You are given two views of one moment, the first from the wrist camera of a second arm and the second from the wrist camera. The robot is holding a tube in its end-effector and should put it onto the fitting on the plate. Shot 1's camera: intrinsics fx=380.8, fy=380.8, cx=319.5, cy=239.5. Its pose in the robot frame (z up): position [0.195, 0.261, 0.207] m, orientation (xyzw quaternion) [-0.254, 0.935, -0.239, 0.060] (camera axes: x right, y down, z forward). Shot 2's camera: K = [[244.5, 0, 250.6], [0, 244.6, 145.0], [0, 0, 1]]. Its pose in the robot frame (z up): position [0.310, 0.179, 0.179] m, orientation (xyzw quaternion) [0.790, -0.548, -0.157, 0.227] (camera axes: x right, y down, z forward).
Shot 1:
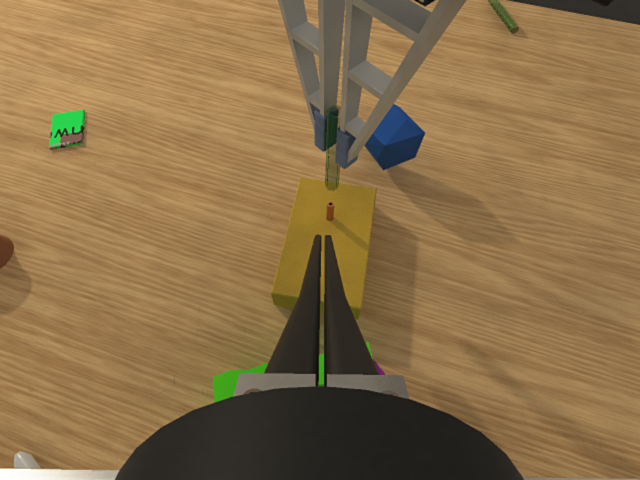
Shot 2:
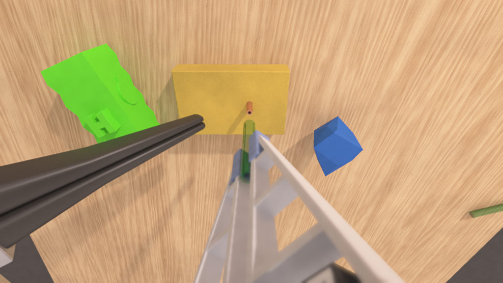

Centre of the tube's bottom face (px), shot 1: (331,185)
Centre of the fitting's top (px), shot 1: (330,204)
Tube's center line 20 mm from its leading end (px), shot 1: (333,159)
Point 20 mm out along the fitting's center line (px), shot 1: (332,181)
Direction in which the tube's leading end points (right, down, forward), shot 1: [-0.01, 0.48, 0.88]
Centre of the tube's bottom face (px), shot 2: (249,124)
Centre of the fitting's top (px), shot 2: (249,112)
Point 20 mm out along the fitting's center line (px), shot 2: (249,127)
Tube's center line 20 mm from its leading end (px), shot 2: (249,142)
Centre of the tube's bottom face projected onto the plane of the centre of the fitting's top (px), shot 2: (249,112)
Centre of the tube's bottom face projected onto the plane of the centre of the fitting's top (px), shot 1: (330,204)
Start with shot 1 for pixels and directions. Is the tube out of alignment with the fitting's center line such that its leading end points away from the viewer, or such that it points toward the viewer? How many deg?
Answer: 0 degrees
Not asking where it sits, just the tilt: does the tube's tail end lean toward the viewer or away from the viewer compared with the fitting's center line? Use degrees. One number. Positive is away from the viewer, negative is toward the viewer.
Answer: 0
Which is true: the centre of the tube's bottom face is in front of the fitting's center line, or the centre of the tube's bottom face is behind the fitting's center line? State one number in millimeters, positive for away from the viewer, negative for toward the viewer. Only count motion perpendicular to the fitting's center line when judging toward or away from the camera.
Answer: 0.0
